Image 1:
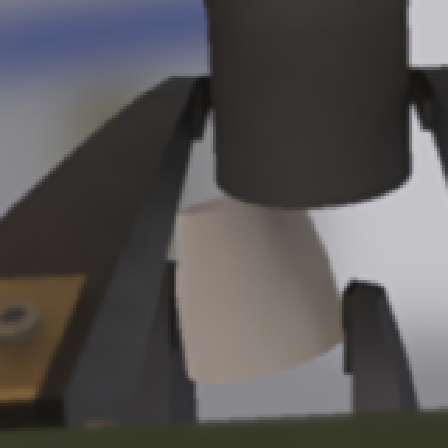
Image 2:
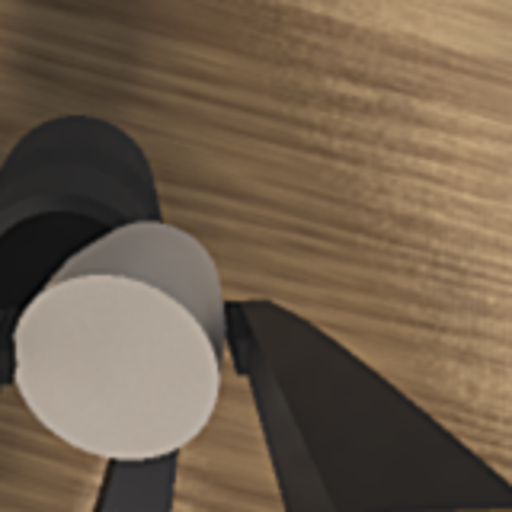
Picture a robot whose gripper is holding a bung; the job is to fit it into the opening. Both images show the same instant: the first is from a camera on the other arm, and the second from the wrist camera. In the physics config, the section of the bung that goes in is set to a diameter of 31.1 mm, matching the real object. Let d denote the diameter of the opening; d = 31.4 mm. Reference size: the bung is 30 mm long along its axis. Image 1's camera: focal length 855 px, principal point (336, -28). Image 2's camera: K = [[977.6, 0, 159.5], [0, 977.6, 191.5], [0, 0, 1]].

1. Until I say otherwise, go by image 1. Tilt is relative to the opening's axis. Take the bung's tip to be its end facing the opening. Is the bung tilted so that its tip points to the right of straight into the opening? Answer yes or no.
no
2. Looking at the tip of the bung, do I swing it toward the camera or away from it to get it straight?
Toward
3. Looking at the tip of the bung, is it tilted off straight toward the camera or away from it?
Away
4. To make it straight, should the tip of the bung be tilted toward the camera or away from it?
The tip should be tilted 15° toward the camera.
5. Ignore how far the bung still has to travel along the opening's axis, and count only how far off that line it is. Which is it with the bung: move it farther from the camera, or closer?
Move it closer to the camera, 9.3 mm.
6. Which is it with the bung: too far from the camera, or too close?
Too far from the camera, 9.3 mm.
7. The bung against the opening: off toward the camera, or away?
away
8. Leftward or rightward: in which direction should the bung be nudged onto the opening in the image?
Rightward
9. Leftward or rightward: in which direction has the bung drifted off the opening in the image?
Leftward
